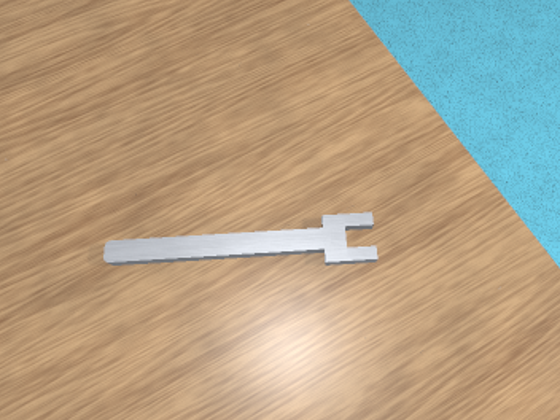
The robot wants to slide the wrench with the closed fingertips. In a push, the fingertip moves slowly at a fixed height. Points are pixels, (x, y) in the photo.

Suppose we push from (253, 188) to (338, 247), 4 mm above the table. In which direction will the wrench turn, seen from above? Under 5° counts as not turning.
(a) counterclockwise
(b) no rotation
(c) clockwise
c
